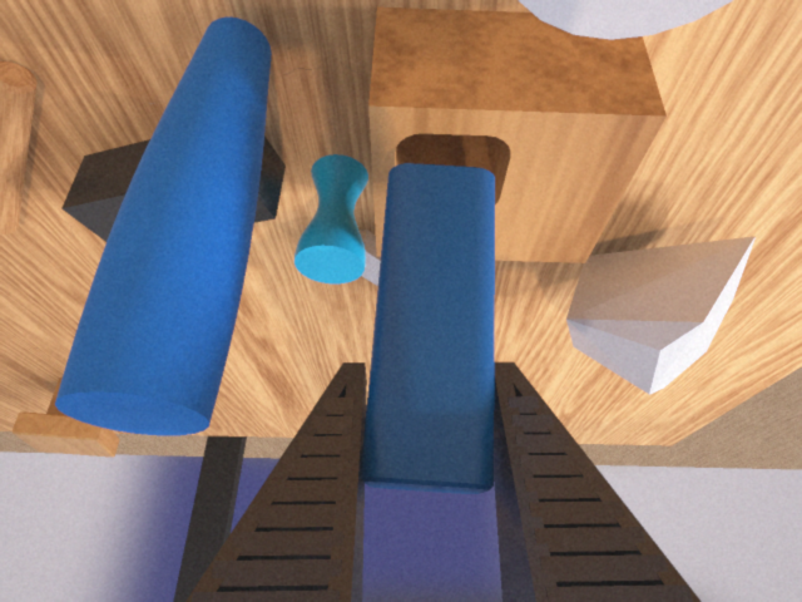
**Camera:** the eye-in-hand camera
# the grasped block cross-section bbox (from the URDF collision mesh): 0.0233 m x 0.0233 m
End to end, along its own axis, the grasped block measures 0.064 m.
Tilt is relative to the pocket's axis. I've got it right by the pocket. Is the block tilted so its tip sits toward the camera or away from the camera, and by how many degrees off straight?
Tip toward the camera, 7°

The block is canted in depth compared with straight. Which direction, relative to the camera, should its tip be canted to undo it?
Away from the camera

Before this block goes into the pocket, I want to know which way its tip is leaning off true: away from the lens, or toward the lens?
Toward the lens

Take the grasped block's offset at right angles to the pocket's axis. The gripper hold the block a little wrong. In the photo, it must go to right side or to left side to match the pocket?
Right side

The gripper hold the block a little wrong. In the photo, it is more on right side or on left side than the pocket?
Left side

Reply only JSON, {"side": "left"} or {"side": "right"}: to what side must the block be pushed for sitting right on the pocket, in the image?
{"side": "right"}

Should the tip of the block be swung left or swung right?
It should be swung left.

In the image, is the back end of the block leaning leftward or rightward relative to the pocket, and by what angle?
Leftward, 3°

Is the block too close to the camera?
Yes.
